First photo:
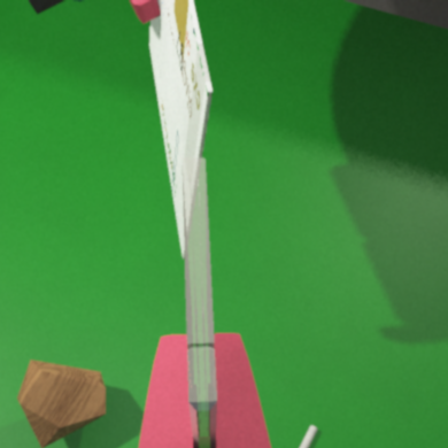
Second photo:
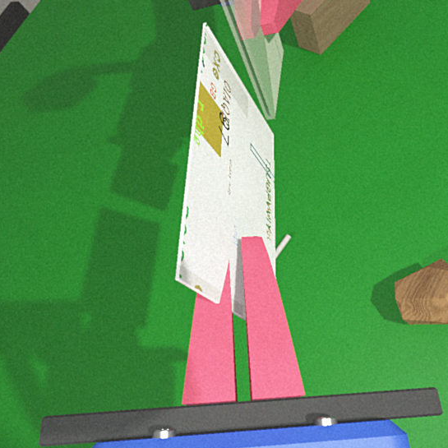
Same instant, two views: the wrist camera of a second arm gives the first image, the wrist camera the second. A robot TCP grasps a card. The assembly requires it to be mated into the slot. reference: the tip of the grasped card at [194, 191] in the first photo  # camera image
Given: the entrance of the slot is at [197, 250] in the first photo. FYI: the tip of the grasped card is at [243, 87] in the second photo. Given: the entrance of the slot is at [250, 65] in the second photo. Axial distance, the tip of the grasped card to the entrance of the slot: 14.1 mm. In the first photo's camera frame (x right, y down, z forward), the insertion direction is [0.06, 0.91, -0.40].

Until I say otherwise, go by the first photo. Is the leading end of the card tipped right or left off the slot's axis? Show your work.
Leading end at [194, 191]
50 mm back along its center line: [168, 43]
If it were straight, that would be at [189, 40]
The difference has a component of 20.5 px left
At about 3.8 px/mm, that's 20.5 / 3.8 = 5.4 mm
Its rear end leans asin(5.4 / 50) = 6° that way, so its leading end points right
Answer: Right
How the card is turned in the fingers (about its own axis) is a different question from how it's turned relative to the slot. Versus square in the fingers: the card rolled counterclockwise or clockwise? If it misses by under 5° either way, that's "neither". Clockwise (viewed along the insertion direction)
Counterclockwise
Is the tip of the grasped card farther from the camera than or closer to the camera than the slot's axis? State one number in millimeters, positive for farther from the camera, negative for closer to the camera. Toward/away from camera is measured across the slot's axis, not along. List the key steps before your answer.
The first photo: leading end at [194, 191], slot at [197, 250]
The second photo: leading end at [243, 87], slot at [250, 65]
Let g be the gap along the axis, d the offset away from the first photo's camera, and s the offset to the right in the first photo
s ≈ 0.0 mm
In the first photo it looks 13.1 mm out along the axis: 0.83 g - 0.56 d = 13.1
In the second photo it looks 7.4 mm out along the axis: 0.64 g + 0.68 d + 0.34 s = 7.4
Solving: g = 14.1 mm, d = -2.4 mm
Answer: -2.4
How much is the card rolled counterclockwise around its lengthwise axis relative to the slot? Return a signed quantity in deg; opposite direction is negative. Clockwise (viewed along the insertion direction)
8
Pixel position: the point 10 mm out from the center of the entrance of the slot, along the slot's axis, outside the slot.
[195, 213]
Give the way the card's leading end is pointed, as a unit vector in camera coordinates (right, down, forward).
[0.17, 0.90, -0.40]
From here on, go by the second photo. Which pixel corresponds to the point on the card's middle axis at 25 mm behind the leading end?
[242, 139]
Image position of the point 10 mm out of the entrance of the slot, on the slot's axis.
[247, 84]
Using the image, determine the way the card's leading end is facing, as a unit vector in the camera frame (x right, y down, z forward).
[0.01, -0.89, 0.45]
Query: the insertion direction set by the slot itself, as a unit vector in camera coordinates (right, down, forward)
[0.12, -0.90, 0.43]
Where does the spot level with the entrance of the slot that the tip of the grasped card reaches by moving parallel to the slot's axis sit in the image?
[248, 60]
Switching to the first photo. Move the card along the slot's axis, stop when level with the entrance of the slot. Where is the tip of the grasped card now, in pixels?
[196, 243]
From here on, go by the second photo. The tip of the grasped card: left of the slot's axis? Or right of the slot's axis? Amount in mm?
1.2 mm left
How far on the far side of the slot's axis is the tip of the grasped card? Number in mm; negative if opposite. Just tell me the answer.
-2.2
